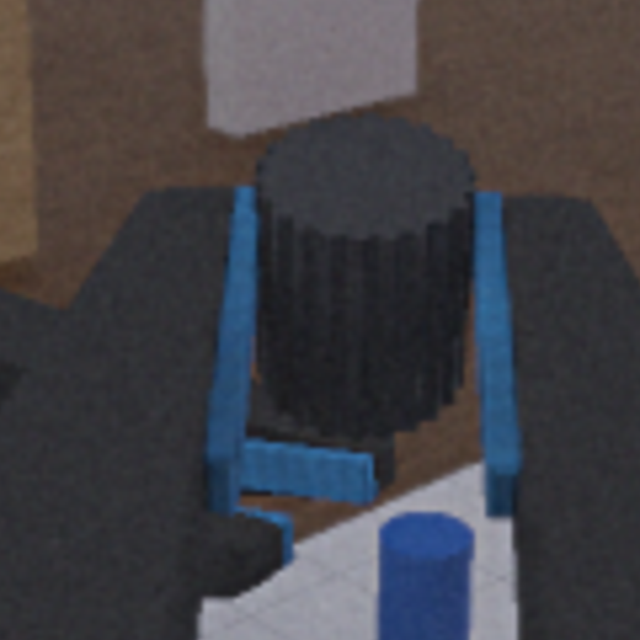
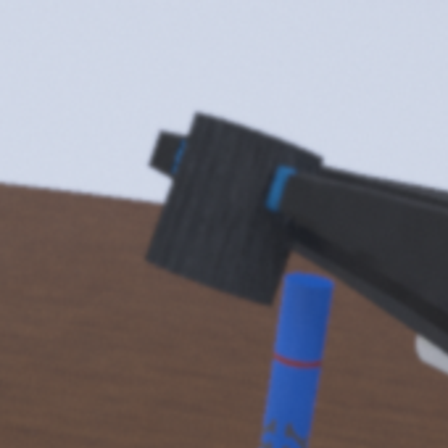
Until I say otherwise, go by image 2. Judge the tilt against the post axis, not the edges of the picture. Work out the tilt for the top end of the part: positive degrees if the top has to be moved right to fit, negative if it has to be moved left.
-12°
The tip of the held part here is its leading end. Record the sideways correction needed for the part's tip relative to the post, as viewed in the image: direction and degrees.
Right, 12°
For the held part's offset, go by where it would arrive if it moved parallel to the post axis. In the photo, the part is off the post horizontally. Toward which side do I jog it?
The right side
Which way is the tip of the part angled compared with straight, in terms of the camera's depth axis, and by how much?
Toward the camera, 12°
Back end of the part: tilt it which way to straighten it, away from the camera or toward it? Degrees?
Toward the camera, 12°
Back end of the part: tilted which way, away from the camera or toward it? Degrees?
Away from the camera, 12°
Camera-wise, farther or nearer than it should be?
Nearer
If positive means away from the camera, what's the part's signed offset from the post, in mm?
-20 mm
